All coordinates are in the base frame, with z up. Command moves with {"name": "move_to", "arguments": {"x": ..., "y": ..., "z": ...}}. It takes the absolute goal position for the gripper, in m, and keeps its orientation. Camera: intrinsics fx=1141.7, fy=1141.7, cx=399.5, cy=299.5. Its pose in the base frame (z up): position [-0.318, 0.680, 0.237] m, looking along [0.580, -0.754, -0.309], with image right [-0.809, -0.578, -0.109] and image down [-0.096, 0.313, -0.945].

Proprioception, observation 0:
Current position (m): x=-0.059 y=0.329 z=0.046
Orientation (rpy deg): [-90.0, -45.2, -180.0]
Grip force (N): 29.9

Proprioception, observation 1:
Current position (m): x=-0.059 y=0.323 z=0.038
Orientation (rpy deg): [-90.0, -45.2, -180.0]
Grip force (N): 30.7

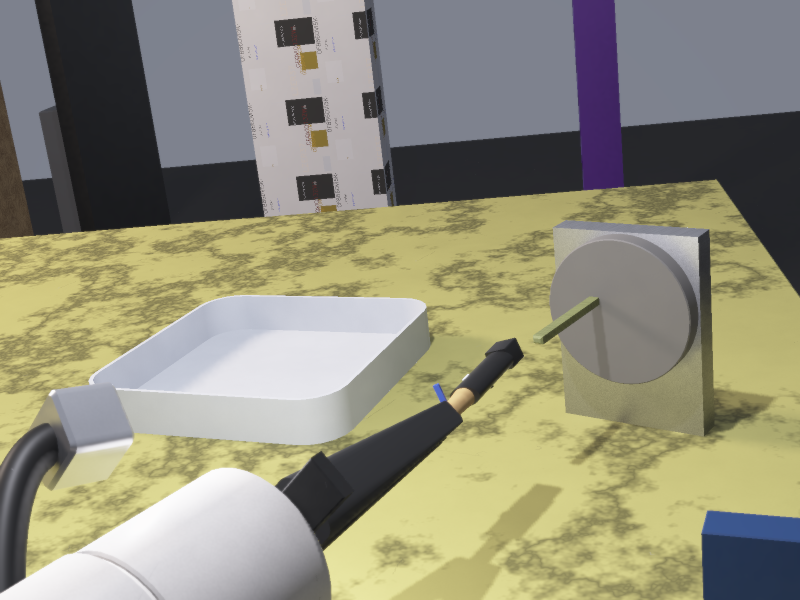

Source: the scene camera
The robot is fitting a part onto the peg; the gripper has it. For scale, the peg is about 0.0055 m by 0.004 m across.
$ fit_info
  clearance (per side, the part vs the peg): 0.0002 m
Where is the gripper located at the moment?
x=-0.059 y=0.323 z=0.038

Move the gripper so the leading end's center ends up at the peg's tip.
{"name": "move_to", "arguments": {"x": -0.060, "y": 0.299, "z": 0.034}}
